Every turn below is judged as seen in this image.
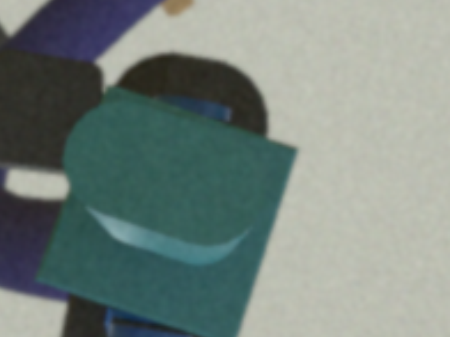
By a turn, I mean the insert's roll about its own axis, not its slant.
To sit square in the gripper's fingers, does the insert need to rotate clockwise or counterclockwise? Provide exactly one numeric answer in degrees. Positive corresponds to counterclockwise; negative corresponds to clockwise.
9

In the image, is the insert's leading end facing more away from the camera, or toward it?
Toward

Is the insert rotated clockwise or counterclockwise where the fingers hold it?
Clockwise
